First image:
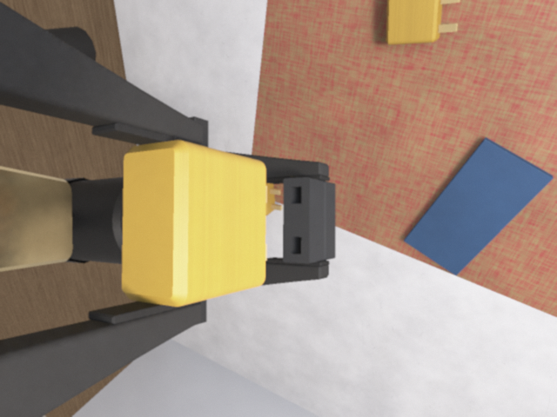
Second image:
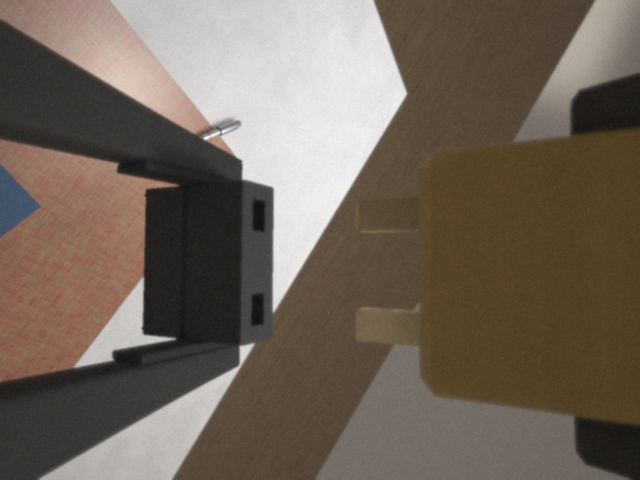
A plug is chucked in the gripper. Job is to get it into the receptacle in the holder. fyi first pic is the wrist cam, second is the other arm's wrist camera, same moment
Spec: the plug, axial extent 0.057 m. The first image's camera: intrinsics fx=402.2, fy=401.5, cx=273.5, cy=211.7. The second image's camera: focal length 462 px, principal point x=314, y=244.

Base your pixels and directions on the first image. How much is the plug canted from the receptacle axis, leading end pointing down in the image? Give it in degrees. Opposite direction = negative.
0.0
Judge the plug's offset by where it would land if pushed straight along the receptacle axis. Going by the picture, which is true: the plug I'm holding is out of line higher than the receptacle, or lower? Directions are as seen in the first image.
lower
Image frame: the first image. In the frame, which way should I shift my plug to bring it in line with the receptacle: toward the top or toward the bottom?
top
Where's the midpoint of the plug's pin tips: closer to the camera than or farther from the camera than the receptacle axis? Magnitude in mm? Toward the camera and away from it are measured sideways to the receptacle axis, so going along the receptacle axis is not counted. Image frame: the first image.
Farther, 1.0 mm
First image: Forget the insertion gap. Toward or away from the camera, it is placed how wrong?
Too far away from the camera
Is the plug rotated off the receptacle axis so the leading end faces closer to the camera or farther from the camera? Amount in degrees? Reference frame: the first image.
0.0°
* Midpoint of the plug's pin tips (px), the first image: x=263, y=223
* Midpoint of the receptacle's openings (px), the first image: x=296, y=220
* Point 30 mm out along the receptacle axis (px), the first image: x=259, y=219
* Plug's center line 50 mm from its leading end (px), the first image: x=167, y=222
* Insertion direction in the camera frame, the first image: [0.50, 0.03, 0.87]
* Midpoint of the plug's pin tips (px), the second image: x=359, y=269
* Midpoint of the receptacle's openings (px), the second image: x=258, y=262
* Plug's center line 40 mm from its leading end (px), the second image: x=583, y=273
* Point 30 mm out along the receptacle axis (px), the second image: x=380, y=263
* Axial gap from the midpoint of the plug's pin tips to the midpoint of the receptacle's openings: 25.8 mm
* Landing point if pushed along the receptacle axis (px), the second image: x=255, y=268
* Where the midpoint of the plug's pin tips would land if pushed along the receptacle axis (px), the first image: x=293, y=223
